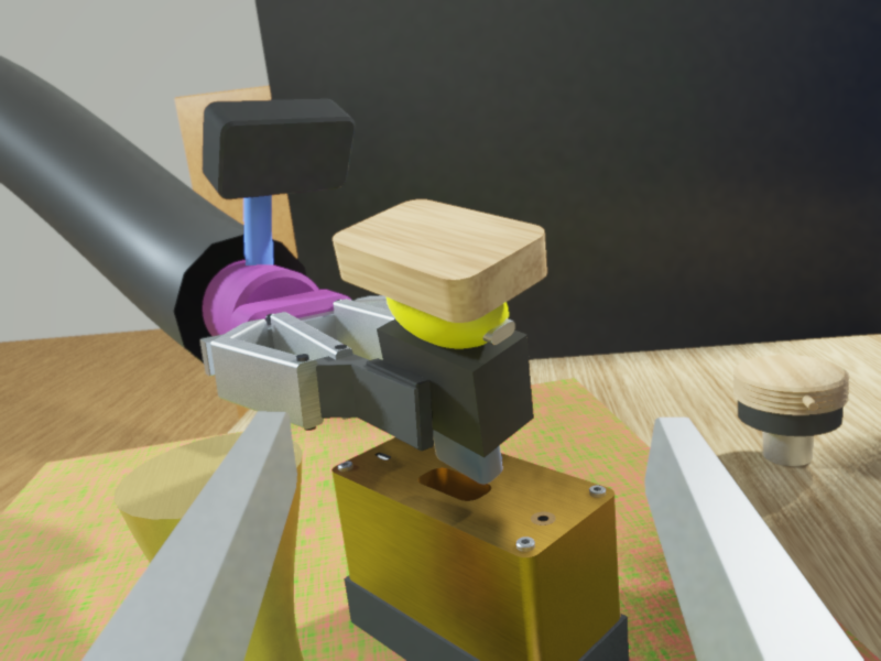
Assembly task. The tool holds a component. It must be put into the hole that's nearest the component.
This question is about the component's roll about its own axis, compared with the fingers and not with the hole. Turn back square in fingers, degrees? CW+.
+7°
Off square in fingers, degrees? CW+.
-7°
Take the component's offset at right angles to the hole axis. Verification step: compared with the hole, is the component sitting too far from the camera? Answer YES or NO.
NO
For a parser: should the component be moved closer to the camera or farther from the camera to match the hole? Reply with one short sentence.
It should be moved farther from the camera.
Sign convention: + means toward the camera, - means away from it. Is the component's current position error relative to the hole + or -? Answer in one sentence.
The error is +.
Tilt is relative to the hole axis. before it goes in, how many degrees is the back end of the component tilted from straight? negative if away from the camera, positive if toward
+15°
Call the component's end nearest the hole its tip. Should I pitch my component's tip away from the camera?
No.
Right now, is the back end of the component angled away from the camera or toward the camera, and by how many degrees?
Toward the camera, 15 degrees
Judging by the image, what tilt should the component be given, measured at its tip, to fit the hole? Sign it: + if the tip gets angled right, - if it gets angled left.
-2°
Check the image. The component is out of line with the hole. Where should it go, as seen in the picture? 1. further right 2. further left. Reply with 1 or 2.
2
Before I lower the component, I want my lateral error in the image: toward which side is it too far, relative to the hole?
The right.
